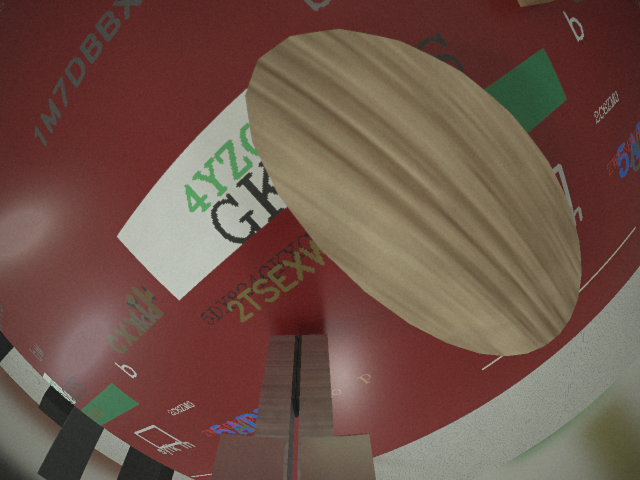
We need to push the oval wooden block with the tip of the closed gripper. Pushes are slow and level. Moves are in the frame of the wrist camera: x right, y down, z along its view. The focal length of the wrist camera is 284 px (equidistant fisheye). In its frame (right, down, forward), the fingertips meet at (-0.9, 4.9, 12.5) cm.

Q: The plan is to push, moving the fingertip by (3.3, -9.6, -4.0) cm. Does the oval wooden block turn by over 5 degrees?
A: Yes.

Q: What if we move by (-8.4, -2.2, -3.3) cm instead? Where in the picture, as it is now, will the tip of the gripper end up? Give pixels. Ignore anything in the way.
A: (98, 303)

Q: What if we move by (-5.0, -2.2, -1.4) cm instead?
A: (183, 303)

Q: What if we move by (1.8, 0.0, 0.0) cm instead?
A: (337, 346)

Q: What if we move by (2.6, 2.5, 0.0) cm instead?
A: (354, 391)
